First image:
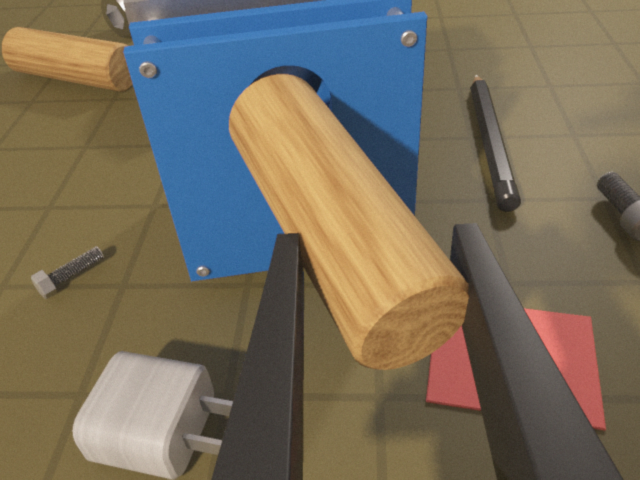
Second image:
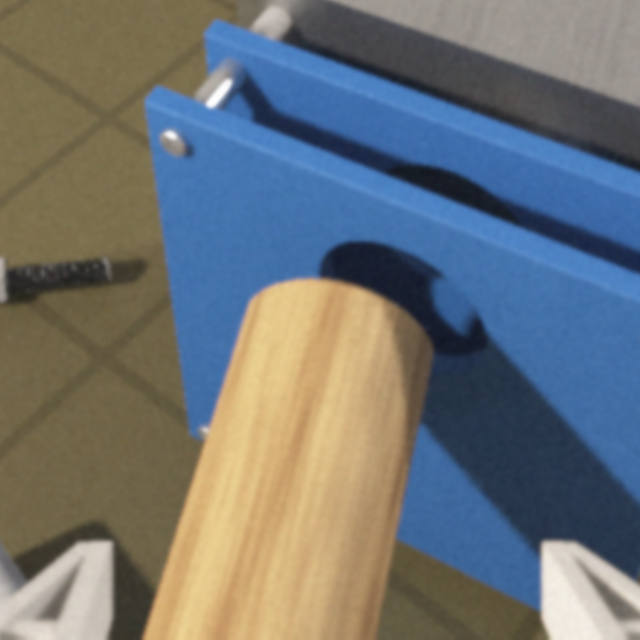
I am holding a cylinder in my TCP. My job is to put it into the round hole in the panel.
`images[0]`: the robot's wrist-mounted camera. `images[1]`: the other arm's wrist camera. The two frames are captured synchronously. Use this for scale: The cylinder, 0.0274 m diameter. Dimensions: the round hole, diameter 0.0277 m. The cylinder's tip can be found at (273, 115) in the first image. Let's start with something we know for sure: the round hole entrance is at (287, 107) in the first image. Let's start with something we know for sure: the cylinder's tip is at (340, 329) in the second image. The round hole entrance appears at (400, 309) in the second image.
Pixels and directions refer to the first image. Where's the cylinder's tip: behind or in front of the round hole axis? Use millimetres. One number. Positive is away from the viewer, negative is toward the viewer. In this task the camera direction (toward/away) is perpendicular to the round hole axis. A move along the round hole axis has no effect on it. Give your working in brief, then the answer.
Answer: The first image: tip at (273, 115), round hole at (287, 107)
The second image: tip at (340, 329), round hole at (400, 309)
Let g be the gap along the axis, d the offset away from the first image's camera, and s the offset to the right in the first image
s ≈ -4.7 mm
In the first image it looks 1.4 mm out along the axis: 0.5 g + 0.87 d + 0.02 s = 1.4
In the second image it looks 7.1 mm out along the axis: 0.84 g + 0.51 d - 0.19 s = 7.1
Solving: g = 9.7 mm, d = -3.9 mm
=> -3.9

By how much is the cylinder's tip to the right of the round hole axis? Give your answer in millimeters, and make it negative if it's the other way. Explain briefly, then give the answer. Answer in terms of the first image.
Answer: Tip at (273, 115), round hole at (287, 107)
Gap along the axis ≈ 9.7 mm
Pushed straight in, it lands at (270, 99)
Its miss has a component of 15.5 px to the left
Scale that way ≈ 3.29 px/mm
Offset = 15.5 / 3.29 = 4.7 mm
=> -4.7

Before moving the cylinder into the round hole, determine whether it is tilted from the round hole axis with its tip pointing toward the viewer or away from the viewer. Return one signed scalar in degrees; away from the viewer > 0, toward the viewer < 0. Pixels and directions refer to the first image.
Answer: -5

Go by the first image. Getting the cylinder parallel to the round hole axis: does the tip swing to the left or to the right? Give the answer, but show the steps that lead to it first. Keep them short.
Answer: Tip at (273, 115)
50 mm back along its center line: (346, 225)
If it were straight, that would be at (291, 227)
The difference has a component of 54.9 px to the right
At about 4.31 px/mm, that's 54.9 / 4.31 = 12.7 mm
Its back end leans asin(12.7 / 50) = 15° that way, so its tip points to the left
=> right

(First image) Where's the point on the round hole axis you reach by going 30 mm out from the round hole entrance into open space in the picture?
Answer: (299, 163)

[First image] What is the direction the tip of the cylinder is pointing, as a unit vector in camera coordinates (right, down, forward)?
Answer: [-0.40, -0.65, 0.65]

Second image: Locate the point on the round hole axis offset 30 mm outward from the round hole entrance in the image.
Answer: (303, 469)

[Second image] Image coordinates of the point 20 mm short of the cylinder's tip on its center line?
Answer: (307, 455)

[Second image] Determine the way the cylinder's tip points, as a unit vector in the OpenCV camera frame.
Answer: [0.25, -0.71, 0.65]

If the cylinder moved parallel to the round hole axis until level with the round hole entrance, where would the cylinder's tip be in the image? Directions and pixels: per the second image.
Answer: (371, 281)
